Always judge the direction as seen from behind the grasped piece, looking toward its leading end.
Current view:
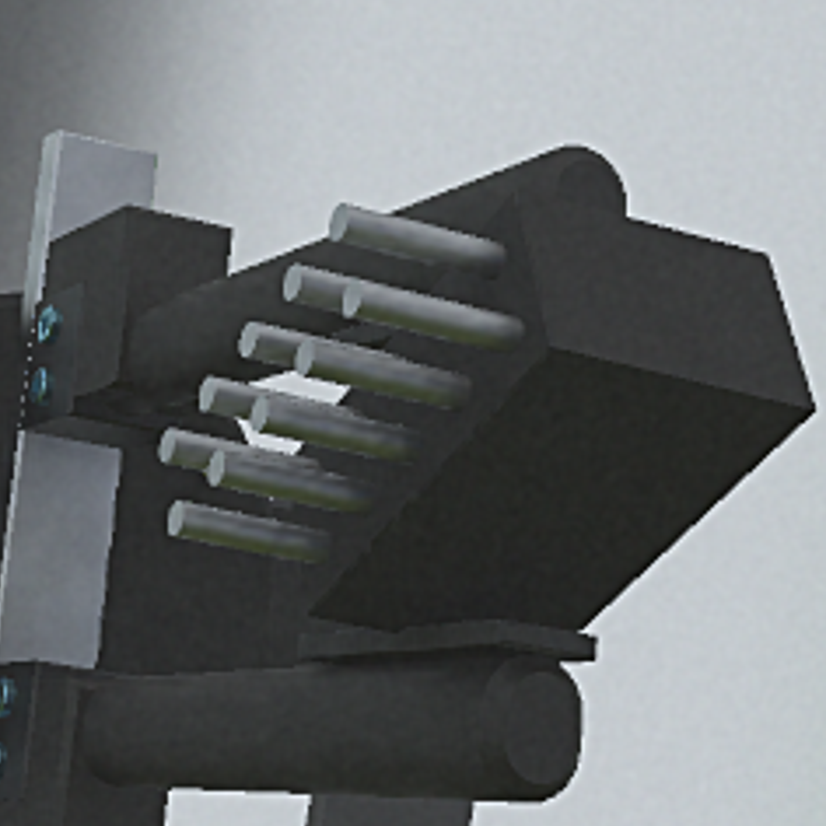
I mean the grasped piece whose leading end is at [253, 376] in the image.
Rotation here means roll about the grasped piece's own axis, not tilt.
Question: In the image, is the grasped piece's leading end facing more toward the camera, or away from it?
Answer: Toward

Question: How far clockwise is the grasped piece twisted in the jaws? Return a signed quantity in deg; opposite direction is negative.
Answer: +29.1

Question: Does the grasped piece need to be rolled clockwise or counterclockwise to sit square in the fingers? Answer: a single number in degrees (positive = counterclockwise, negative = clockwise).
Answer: +29.1
